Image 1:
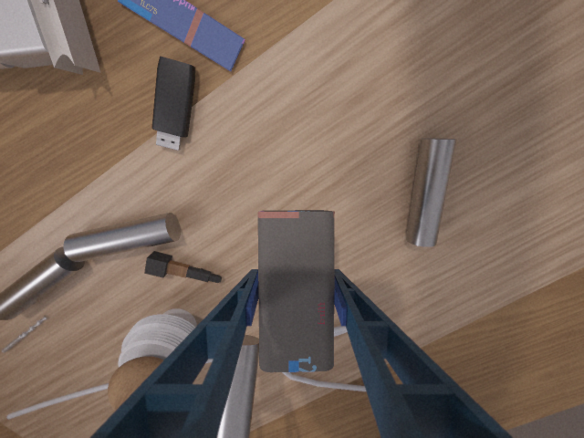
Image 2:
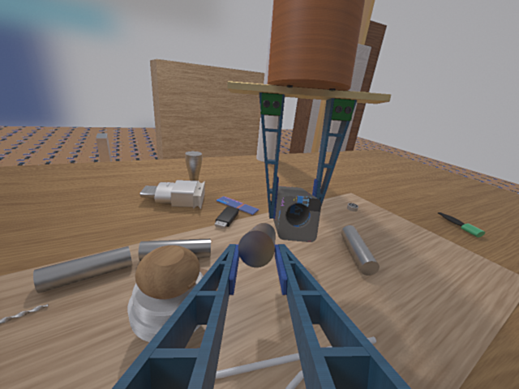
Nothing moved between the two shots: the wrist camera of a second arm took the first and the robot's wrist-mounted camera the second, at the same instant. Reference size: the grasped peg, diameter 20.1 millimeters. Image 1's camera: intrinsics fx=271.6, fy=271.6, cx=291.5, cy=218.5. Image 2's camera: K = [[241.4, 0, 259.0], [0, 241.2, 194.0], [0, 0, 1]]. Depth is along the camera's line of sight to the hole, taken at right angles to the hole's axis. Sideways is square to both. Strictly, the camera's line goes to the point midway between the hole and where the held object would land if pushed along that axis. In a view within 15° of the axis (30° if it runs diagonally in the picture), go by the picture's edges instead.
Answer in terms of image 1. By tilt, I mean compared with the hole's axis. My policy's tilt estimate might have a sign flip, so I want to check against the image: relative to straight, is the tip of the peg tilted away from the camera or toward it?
The tip is tilted away from the camera.

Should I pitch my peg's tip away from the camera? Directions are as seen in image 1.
No.

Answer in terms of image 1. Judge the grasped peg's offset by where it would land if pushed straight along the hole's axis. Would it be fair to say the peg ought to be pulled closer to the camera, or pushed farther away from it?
pulled

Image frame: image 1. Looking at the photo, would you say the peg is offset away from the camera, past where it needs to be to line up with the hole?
Yes

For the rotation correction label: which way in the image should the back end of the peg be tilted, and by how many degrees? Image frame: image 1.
Right, 7°

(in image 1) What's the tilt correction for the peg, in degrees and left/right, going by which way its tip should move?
7° left

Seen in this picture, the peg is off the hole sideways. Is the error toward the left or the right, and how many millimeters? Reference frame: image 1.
Toward the left, 25.8 mm

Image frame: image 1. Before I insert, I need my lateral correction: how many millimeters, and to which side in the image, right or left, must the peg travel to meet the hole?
25.8 mm, right
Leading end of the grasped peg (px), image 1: (242, 339)
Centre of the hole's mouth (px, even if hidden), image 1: (292, 352)
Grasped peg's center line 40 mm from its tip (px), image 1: (232, 418)
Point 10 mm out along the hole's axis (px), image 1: (292, 372)
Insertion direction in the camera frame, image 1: [0.00, -1.00, -0.05]
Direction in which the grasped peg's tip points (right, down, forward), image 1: [0.11, -0.98, 0.15]
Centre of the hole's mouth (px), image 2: (298, 215)
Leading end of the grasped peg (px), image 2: (263, 234)
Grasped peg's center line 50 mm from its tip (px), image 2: (259, 243)
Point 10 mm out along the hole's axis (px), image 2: (300, 218)
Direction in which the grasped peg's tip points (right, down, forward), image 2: [0.08, 0.06, 1.00]
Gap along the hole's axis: 2.5 mm
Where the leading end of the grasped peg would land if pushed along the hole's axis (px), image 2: (263, 233)
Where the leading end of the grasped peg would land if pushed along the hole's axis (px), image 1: (242, 335)
